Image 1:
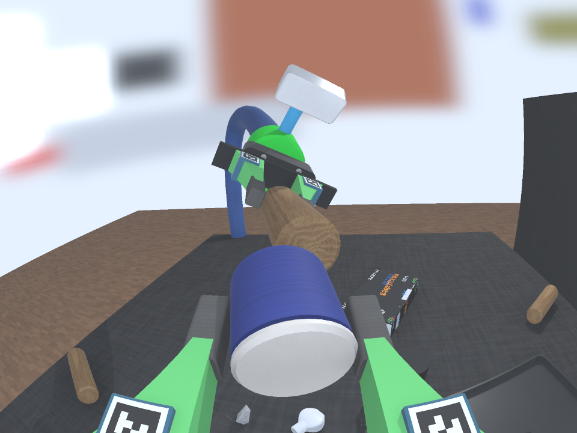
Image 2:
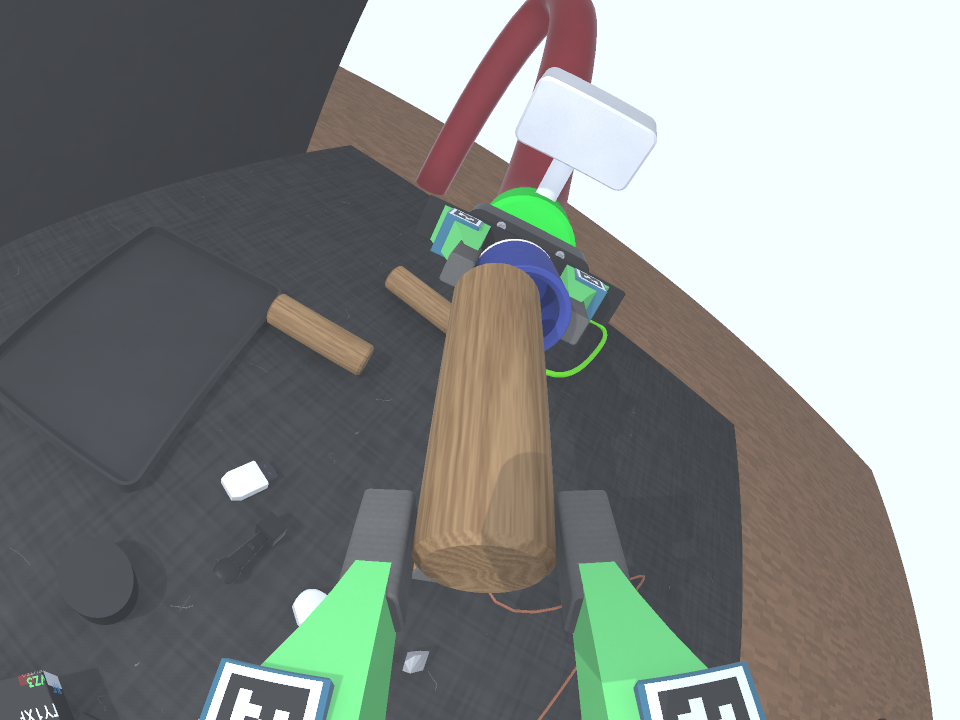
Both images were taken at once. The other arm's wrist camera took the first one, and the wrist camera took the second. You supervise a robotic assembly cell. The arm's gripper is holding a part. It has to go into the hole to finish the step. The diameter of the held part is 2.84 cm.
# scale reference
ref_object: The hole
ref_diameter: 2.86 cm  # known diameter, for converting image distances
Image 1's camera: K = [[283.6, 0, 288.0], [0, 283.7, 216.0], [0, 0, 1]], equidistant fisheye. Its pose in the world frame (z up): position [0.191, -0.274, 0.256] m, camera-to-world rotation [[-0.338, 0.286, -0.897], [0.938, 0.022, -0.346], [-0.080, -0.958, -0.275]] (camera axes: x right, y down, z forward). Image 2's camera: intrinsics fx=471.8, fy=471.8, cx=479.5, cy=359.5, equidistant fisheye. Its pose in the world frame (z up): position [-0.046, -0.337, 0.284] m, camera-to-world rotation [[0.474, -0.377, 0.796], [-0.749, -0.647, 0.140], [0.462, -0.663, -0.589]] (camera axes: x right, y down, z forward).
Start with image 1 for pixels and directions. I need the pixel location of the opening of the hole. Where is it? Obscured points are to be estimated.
(279, 285)
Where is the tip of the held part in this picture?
(309, 249)
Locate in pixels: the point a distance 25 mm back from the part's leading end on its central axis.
(297, 232)
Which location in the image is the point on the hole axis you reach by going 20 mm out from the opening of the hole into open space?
(273, 256)
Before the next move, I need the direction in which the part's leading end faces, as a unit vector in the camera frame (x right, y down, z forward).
[0.17, 0.24, -0.96]
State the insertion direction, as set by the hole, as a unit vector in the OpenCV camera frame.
[0.15, 0.44, -0.88]
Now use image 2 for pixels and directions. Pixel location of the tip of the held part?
(496, 297)
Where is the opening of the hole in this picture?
(522, 313)
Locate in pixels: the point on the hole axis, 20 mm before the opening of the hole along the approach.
(528, 338)
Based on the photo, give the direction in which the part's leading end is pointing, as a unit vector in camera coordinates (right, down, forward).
[0.05, -0.66, 0.75]
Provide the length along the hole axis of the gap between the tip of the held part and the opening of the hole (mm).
13.2
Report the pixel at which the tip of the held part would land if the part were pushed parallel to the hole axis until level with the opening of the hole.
(494, 283)
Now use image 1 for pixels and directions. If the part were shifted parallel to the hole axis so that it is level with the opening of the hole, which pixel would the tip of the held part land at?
(317, 268)
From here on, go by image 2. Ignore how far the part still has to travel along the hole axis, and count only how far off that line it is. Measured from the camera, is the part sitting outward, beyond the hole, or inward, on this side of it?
Inward
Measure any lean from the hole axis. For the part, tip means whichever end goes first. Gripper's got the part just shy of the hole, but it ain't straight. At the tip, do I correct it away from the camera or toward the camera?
Away
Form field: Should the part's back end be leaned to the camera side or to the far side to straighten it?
The back end should be leaned 10.7° to the camera side.
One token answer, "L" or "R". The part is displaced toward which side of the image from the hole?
L
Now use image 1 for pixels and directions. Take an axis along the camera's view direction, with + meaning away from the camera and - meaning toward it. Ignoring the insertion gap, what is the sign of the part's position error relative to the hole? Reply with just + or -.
-
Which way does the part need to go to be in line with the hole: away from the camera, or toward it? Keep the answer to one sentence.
It needs to go away from the camera.
